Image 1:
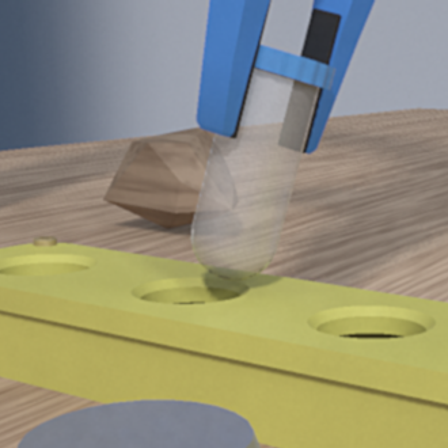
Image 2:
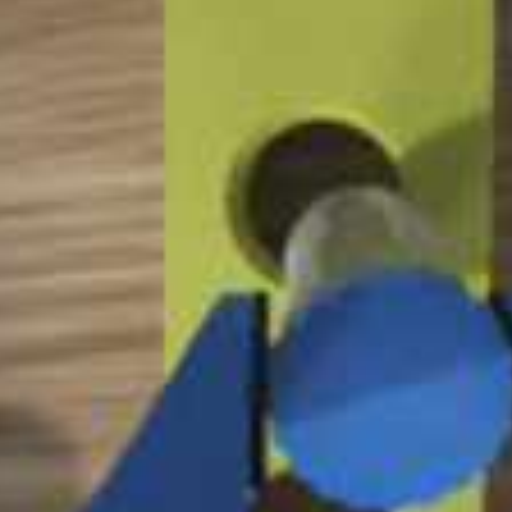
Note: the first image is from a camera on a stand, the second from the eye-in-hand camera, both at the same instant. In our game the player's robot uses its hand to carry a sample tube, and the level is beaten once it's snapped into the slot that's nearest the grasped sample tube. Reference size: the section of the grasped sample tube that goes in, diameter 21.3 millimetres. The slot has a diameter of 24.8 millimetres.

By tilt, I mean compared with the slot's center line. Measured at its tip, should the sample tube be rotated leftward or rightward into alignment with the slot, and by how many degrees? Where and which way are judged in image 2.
Rightward, 11°

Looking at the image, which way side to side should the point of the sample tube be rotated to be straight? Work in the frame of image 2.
Right

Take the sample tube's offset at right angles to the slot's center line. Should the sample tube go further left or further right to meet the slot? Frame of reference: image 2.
left

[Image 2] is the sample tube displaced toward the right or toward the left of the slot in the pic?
toward the right

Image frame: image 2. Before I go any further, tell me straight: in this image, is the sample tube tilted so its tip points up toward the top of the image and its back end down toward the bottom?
Yes

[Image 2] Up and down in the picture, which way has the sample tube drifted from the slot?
Down

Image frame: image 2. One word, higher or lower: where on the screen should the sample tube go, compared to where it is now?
higher
